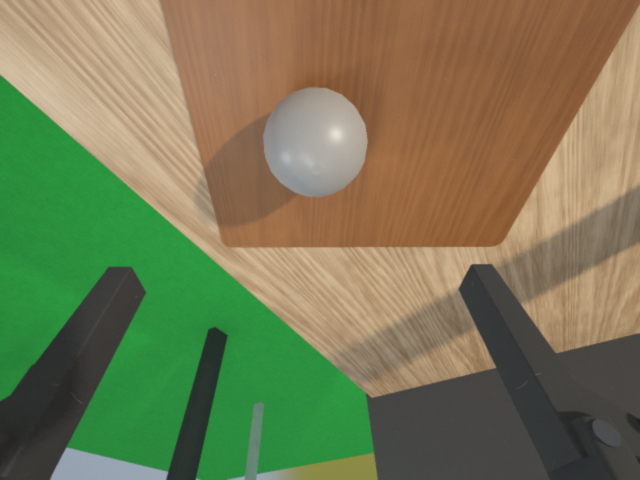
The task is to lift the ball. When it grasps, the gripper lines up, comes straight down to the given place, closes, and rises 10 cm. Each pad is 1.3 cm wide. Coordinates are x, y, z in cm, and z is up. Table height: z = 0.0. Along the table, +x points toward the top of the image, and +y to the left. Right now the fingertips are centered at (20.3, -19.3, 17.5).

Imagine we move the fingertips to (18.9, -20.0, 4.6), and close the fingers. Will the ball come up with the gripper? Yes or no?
Yes

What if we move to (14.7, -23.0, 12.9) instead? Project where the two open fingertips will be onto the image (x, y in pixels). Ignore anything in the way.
(281, 282) and (465, 280)
